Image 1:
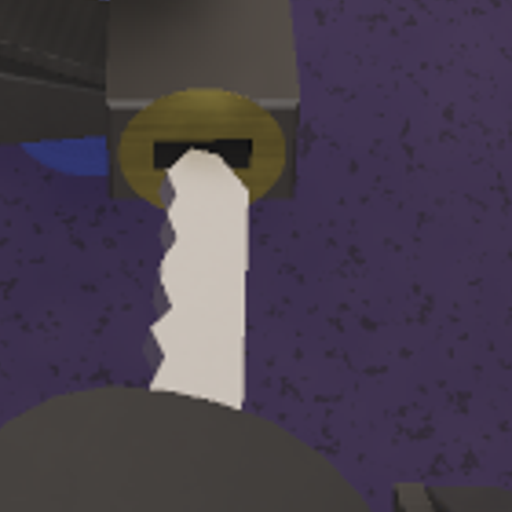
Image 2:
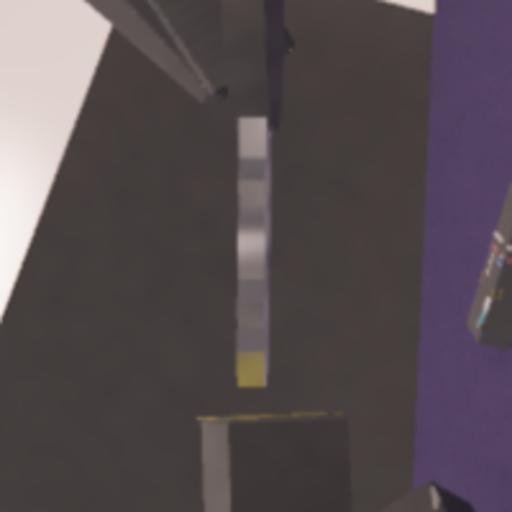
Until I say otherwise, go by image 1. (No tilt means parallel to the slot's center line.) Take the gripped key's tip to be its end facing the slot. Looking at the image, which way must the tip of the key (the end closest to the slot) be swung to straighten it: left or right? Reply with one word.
left
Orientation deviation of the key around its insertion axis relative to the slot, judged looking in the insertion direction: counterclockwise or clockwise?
clockwise
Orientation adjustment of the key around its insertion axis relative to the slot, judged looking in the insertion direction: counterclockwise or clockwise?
counterclockwise
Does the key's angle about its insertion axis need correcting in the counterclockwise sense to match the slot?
Yes.
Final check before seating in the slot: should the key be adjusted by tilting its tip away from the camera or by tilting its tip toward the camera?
It should be adjusted by tilting its tip 2° away from the camera.
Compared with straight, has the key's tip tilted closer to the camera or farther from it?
Closer to the camera.
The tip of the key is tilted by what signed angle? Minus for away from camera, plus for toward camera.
+2°
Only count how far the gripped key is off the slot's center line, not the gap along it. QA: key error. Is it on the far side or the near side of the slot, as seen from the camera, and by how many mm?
Near side, 1.6 mm
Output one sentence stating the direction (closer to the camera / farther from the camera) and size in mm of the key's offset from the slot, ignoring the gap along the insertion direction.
The key is 1.6 mm closer to the camera.
